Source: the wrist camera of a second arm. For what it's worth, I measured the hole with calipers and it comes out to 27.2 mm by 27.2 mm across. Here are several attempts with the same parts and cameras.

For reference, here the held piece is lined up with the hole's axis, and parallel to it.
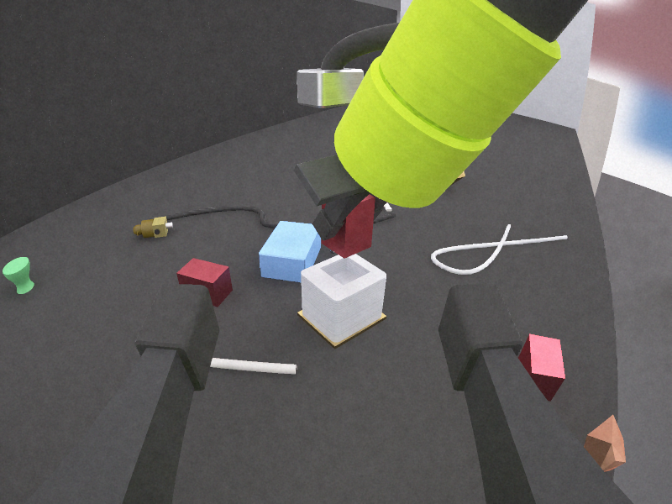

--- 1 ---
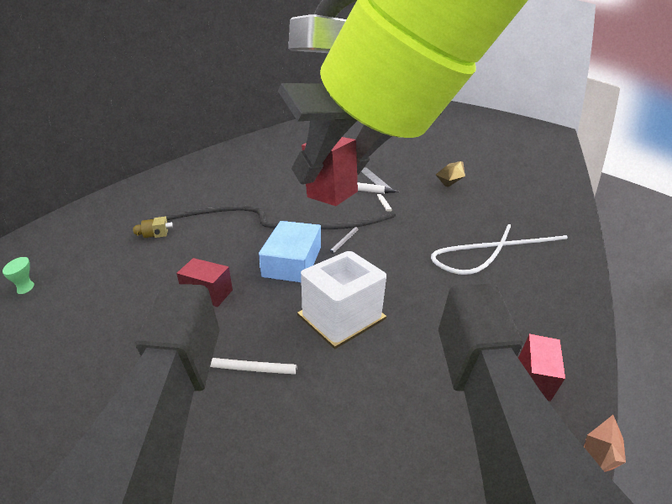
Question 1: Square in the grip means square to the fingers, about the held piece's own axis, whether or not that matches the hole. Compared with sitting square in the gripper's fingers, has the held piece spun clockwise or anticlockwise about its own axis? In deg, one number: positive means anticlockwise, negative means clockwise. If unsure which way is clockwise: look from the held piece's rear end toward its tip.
13
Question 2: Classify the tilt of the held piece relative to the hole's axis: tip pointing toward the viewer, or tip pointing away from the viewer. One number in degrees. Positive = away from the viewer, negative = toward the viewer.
3
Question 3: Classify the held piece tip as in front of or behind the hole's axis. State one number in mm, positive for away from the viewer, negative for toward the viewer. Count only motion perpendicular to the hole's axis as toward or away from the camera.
11.5
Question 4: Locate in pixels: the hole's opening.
(345, 270)
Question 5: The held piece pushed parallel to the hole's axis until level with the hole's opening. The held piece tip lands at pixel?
(331, 261)

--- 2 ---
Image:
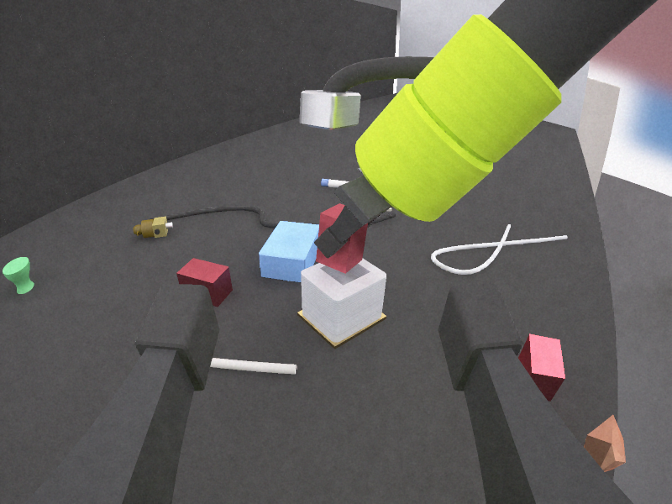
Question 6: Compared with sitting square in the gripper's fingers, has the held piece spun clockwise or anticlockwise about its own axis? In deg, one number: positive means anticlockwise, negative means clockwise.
0
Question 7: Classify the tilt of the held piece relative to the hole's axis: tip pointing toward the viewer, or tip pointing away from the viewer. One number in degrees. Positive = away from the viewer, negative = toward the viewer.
-3
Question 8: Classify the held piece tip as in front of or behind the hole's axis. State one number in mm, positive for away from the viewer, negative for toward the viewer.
3.4
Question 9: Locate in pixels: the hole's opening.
(345, 270)
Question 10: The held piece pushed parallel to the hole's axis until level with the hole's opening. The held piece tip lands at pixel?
(339, 267)
